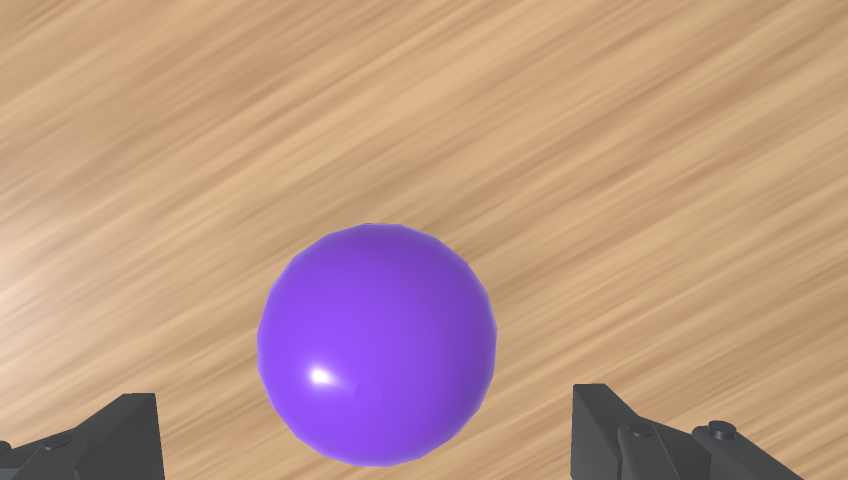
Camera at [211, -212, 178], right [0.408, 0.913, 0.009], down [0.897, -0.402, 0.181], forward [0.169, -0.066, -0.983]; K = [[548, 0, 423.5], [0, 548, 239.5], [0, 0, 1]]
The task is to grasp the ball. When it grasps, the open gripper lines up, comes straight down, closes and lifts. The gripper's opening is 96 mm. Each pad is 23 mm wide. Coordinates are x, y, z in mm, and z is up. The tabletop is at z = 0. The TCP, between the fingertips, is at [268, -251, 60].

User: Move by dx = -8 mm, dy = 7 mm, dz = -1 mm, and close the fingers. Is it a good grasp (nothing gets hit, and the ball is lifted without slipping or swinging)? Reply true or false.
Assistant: false

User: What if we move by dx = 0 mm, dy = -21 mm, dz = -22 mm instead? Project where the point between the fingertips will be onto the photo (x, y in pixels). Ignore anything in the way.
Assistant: [305, 422]

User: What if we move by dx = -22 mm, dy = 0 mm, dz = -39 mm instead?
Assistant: [347, 303]

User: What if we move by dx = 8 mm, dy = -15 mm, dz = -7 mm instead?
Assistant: [328, 468]

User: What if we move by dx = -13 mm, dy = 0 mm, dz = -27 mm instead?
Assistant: [355, 344]

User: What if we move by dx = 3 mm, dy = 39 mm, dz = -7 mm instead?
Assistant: [518, 369]
